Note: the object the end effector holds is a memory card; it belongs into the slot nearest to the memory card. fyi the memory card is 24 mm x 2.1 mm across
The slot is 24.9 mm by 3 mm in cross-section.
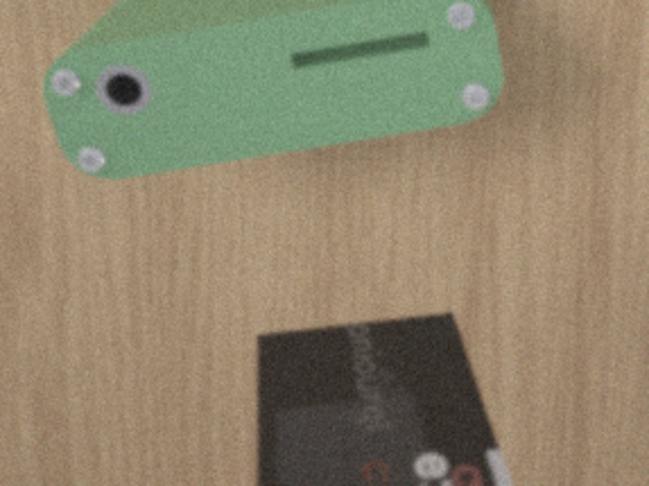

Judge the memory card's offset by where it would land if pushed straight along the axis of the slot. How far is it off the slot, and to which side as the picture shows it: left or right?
5.0 mm to the right
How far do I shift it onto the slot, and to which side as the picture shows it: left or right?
5.0 mm to the left
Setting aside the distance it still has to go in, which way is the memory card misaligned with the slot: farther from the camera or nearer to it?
Farther
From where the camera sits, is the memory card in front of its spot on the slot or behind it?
behind
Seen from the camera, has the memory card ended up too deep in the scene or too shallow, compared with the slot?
Too deep
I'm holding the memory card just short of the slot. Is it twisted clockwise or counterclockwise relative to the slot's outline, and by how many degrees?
Clockwise, 12.2 degrees.
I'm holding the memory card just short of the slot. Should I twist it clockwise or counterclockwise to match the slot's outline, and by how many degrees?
Counterclockwise, 12.2 degrees.
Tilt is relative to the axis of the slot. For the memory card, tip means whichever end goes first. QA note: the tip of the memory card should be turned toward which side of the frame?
Right
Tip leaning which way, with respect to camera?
Away from the camera.
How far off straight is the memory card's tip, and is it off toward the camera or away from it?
3.5°, away from the camera
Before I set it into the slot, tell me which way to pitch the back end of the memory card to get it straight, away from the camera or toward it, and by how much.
Away from the camera by 3.5°
